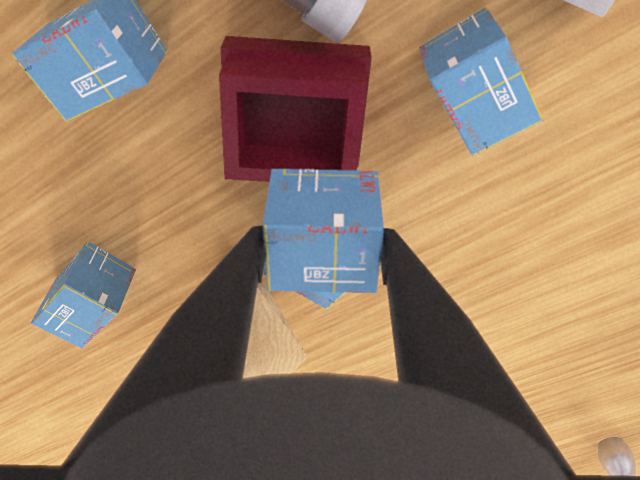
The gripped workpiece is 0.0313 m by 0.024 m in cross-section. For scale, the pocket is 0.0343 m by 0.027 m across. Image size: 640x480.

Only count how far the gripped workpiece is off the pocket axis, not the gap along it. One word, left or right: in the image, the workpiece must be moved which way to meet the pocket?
left

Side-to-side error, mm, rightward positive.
11.8 mm

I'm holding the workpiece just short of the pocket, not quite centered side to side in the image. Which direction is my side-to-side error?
Rightward.

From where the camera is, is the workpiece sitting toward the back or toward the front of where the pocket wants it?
back

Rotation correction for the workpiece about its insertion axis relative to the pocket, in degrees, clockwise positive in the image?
+3

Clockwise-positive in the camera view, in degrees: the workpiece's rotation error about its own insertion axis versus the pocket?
-3°
